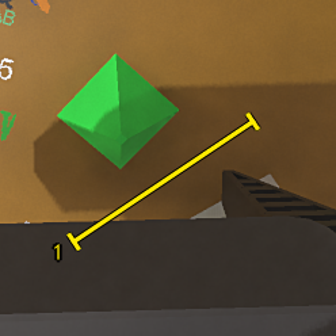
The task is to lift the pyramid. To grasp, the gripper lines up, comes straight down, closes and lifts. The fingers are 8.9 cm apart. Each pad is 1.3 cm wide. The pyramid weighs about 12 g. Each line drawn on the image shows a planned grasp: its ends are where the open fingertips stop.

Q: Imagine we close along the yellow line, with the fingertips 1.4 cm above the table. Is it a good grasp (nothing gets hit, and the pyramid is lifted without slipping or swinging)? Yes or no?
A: No
